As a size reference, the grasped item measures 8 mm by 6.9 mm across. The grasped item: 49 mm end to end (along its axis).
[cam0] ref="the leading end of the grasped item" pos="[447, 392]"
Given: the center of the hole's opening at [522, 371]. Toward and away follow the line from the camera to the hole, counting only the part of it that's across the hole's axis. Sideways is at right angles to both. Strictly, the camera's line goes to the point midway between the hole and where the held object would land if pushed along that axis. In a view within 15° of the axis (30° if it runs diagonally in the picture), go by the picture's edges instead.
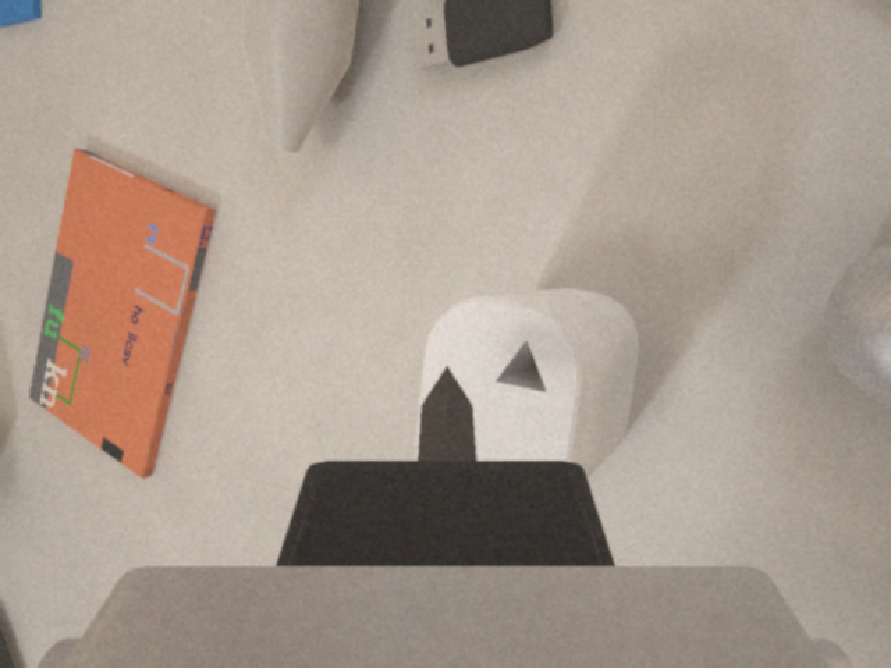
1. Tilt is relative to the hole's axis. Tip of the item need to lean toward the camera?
Yes
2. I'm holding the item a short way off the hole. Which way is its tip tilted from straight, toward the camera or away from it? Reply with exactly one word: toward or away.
away
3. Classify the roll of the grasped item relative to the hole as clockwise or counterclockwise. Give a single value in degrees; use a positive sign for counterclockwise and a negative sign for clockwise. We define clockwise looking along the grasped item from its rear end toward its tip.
2.7
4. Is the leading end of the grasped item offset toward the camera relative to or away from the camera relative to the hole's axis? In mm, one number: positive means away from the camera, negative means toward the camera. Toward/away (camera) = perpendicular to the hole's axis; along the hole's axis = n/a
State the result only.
5
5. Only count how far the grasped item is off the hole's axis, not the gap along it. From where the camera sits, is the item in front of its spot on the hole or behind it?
behind
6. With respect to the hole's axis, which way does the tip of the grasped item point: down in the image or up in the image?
Up
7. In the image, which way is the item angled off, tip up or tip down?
Tip up
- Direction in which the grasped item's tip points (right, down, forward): [0.00, -0.40, 0.92]
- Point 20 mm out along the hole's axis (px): [475, 389]
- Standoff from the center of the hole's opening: 19 mm
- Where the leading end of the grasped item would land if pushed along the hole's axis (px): [495, 374]
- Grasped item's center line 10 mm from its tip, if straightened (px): [415, 403]
